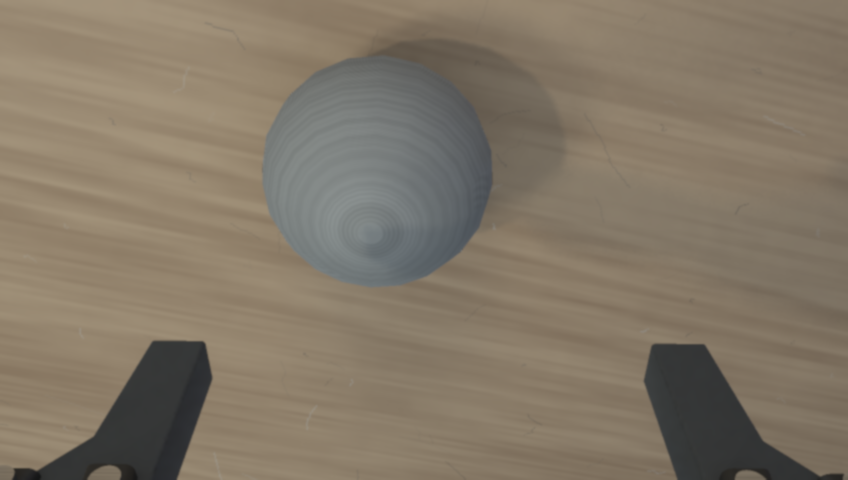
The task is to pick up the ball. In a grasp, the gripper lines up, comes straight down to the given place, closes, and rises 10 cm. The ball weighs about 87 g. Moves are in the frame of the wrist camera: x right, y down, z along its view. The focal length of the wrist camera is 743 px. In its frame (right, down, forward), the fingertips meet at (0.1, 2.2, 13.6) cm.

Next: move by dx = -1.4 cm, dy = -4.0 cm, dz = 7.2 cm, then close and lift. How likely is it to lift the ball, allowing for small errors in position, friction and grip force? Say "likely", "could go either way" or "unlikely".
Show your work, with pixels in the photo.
Open fingertips: (233, 174) and (519, 175)
Their height above the table: 3.8 cm
Way in: clear.
The fingers overlap it by 2.7 cm from their tips.
Width at the pads: 6.3 cm
Once gripped, the pads press on it about 10° from head-on.
Weight: about 87 g
Center of mass: (378, 172), 0.2 cm horizontally from the middle of where it's gripped
The pads can hold that.
Answer: likely
